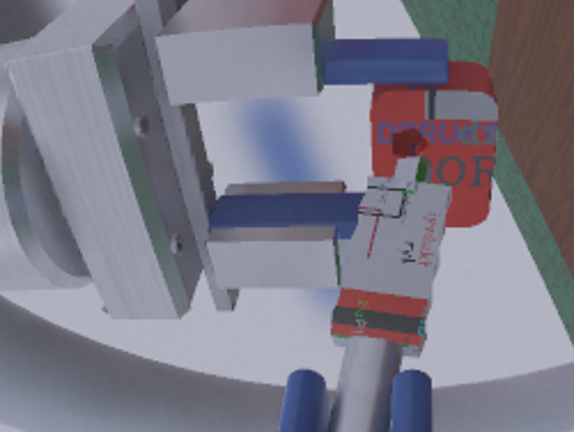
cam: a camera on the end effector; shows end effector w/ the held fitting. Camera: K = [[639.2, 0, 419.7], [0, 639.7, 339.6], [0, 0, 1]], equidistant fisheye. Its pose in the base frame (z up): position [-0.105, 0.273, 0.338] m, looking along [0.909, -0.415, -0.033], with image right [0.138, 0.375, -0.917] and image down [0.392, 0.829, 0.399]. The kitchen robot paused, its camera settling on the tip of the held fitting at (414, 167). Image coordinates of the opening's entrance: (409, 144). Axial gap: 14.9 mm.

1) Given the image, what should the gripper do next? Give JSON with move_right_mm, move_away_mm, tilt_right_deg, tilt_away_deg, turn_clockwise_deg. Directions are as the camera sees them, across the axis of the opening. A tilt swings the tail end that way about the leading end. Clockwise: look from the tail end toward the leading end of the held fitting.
{"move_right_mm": -1.1, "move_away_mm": 3.7, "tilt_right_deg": 9, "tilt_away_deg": -17, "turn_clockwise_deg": 0}

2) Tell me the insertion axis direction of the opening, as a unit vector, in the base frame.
[0.30, -0.90, -0.32]

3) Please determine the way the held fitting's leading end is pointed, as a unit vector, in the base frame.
[0.04, -0.85, -0.52]

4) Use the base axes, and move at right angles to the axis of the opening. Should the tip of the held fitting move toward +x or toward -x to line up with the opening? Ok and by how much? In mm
3.3 mm +x

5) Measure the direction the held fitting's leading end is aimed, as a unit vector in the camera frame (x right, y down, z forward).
[0.16, -0.90, 0.40]

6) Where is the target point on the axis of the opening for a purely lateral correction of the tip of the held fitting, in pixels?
(408, 182)

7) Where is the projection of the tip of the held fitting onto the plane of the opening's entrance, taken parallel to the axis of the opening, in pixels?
(414, 130)
